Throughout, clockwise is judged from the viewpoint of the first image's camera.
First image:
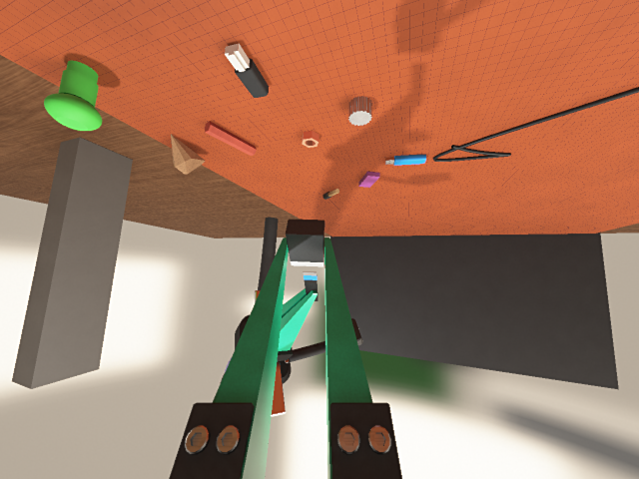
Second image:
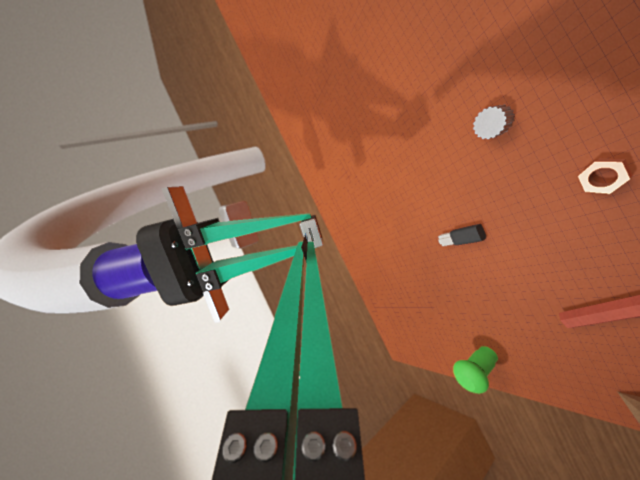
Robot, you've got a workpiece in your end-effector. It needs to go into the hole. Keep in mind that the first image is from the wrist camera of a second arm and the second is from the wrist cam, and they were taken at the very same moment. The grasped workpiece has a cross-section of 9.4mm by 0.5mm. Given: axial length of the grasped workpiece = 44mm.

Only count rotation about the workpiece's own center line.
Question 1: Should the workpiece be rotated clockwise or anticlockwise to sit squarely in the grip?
Anticlockwise
